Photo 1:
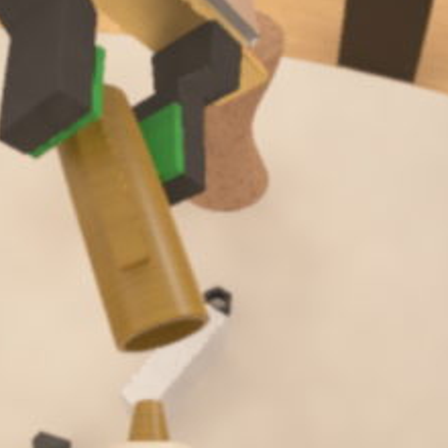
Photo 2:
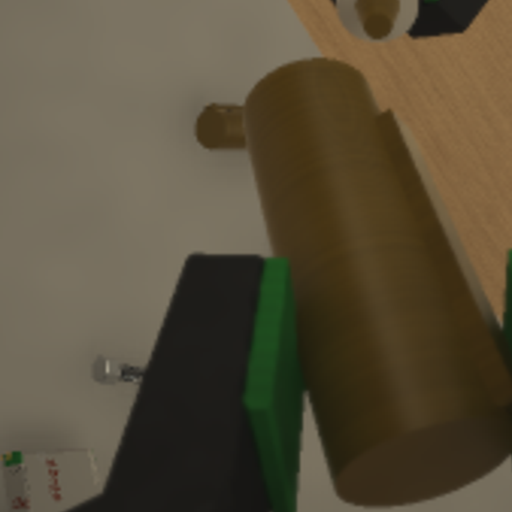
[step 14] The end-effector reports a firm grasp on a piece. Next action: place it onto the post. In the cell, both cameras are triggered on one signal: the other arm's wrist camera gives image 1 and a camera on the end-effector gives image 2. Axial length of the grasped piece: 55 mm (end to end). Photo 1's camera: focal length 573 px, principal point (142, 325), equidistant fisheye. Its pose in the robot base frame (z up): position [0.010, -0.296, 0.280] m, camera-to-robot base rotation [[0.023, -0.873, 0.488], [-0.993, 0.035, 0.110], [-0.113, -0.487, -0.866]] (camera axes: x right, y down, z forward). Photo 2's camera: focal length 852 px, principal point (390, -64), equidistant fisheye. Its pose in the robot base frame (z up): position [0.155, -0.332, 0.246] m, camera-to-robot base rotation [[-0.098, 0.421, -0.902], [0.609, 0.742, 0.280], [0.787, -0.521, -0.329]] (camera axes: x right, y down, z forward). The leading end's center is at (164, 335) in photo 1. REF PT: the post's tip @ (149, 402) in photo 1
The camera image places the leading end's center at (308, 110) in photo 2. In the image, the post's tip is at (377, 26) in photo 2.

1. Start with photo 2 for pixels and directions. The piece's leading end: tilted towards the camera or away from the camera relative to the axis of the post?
Towards
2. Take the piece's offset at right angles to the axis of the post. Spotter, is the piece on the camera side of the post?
No
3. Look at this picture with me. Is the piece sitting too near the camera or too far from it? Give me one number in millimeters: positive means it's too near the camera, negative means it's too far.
-6.2 mm
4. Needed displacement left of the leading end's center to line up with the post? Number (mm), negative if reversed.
-9.3
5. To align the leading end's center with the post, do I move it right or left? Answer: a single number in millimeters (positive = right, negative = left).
9.3
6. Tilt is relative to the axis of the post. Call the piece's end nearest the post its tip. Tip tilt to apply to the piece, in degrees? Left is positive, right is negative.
-15.8°
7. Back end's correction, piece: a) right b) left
b
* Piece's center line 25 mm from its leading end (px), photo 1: (125, 222)
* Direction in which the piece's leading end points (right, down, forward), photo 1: [0.30, 0.91, -0.28]
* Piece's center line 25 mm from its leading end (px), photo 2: (351, 244)
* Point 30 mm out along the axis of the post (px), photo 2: (378, 134)
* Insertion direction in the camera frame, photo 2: [-0.02, -0.34, 0.94]
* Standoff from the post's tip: 15.5 mm
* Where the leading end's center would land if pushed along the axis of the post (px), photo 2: (315, 58)
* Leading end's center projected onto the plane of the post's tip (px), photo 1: (164, 416)
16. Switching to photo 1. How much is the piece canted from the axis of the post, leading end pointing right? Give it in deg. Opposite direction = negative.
17.5
